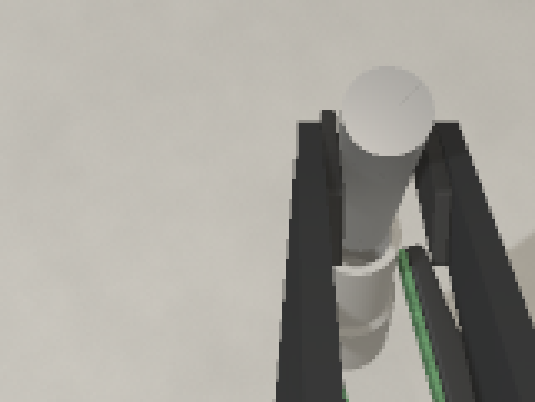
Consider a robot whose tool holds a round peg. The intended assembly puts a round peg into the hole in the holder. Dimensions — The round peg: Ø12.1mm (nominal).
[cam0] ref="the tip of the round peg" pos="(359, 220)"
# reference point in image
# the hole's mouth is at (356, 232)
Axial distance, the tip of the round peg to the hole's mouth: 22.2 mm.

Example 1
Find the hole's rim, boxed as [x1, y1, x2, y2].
[321, 200, 391, 265]
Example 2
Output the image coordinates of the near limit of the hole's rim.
(352, 264)
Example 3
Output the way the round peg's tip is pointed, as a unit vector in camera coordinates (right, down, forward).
[0.02, 0.27, 0.96]
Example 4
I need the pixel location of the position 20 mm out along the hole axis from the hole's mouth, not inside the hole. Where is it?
(361, 194)
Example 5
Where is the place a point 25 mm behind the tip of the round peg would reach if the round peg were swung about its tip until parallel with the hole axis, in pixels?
(366, 166)
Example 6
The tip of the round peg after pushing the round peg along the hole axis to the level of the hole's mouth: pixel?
(354, 261)
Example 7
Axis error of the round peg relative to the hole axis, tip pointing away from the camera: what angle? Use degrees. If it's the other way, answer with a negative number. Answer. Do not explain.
+13
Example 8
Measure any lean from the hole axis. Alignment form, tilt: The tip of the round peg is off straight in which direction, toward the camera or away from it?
The tip is off straight by 13° away from the camera.
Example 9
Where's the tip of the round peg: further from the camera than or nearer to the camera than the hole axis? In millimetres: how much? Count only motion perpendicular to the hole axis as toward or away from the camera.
nearer, 6.5 mm
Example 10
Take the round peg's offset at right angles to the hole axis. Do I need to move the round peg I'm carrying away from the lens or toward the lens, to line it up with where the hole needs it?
I need to move it away from the lens.
